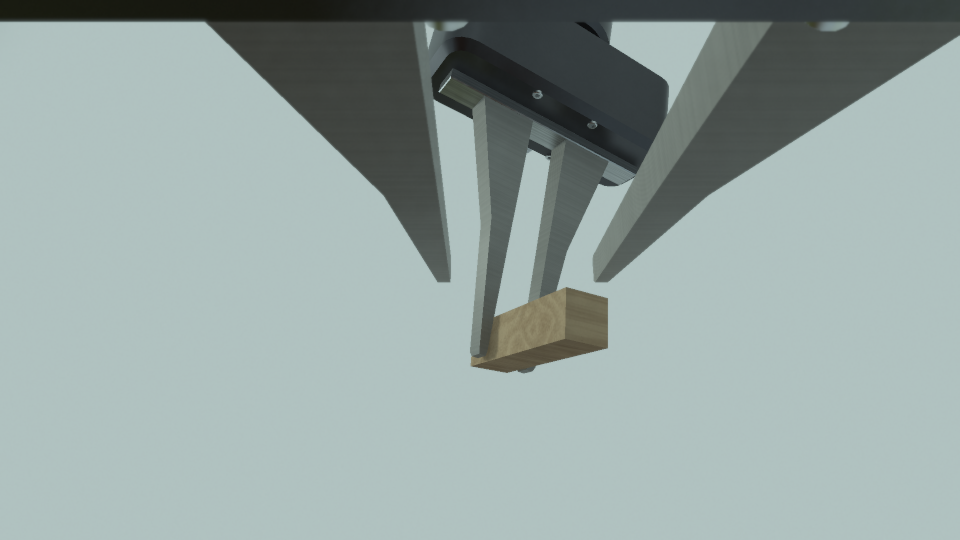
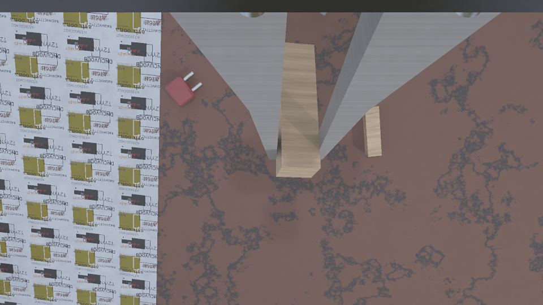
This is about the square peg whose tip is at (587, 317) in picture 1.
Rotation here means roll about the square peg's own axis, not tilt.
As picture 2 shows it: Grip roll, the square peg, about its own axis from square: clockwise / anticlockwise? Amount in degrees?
7 degrees clockwise
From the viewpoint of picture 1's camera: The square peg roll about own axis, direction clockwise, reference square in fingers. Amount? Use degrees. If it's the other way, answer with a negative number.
-7
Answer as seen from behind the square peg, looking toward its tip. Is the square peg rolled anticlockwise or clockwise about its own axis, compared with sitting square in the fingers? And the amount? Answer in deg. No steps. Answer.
7 degrees clockwise
